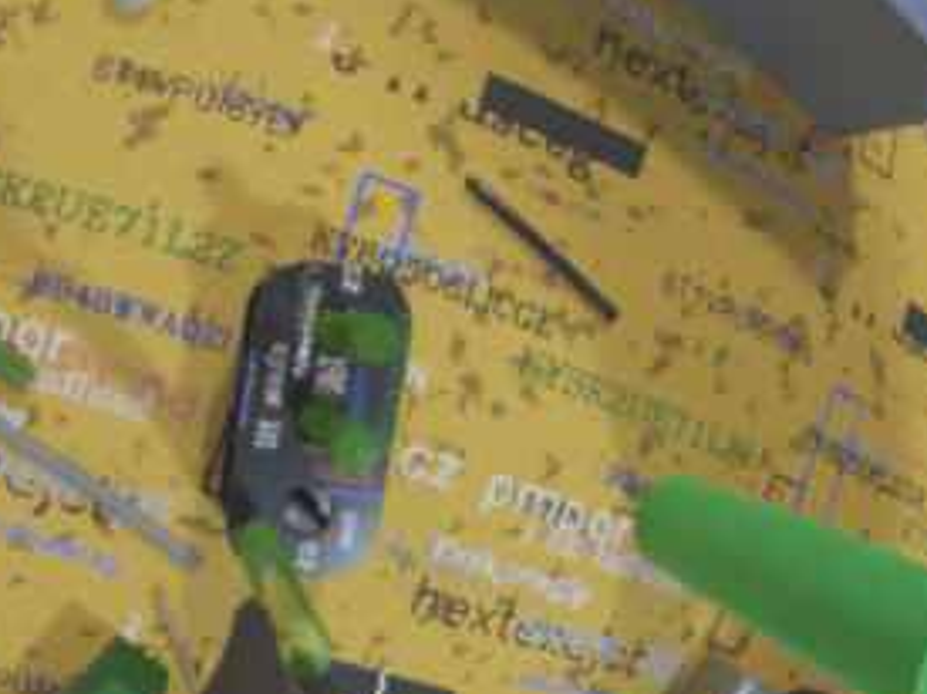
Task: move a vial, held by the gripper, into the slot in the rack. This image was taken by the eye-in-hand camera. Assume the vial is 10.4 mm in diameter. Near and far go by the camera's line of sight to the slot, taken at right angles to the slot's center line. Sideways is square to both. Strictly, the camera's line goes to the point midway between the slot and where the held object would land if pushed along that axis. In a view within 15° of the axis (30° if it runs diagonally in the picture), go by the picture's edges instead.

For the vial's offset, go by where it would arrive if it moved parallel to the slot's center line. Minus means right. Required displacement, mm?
-15.3 mm

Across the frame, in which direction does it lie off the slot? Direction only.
left

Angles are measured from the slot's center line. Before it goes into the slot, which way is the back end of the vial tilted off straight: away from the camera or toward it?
The back end is tilted 2° toward the camera.
